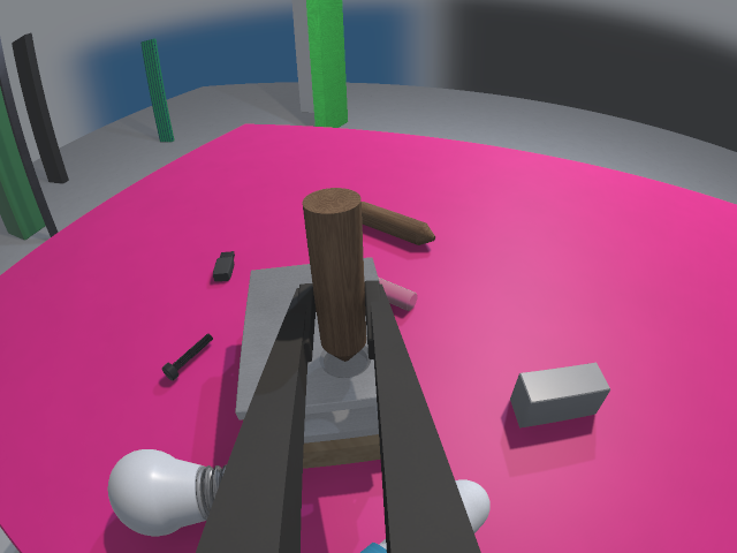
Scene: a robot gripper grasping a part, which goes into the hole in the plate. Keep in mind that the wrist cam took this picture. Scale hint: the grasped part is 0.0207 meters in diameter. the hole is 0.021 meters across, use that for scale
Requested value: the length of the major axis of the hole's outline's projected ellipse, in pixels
44 px
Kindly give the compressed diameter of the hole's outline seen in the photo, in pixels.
33 px
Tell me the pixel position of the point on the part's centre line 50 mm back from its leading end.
(337, 271)
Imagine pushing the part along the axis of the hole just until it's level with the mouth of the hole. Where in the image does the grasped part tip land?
(345, 358)
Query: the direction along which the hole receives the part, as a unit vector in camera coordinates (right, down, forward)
[0.03, 0.80, 0.60]
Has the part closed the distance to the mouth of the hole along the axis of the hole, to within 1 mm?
Yes
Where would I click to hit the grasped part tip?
(345, 357)
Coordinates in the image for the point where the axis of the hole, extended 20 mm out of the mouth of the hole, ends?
(342, 327)
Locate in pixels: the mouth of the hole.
(345, 358)
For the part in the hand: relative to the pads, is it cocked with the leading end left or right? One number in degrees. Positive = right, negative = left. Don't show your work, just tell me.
0
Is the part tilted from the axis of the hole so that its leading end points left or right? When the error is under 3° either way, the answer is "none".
none
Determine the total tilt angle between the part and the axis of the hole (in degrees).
0°
